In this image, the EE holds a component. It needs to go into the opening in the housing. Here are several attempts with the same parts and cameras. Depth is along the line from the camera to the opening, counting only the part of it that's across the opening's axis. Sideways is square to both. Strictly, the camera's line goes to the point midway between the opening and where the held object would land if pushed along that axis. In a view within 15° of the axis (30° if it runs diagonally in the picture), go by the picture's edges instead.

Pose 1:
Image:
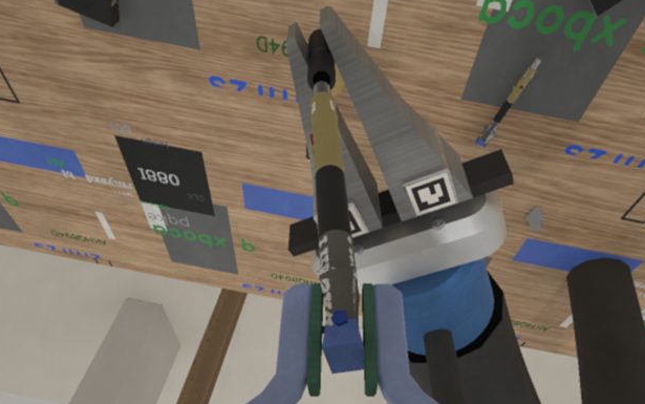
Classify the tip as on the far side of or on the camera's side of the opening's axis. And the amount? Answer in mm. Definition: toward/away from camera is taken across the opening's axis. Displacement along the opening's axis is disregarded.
Far side, 1.7 mm
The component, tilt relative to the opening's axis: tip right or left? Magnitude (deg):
Left, 2.6°
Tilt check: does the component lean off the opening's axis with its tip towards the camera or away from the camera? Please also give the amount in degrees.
Away, 0.2°
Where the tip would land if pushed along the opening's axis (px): (321, 85)

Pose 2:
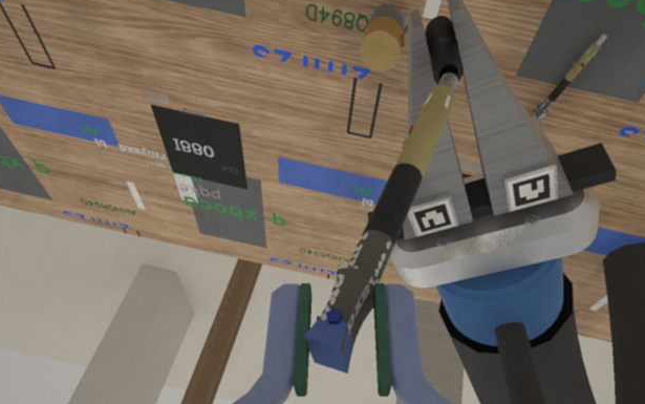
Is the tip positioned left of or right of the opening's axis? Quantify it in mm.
Left, 0.1 mm
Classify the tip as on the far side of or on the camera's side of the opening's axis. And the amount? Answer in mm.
0.0 mm
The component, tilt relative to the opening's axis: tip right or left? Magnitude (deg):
Right, 20.2°
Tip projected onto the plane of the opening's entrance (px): (448, 73)
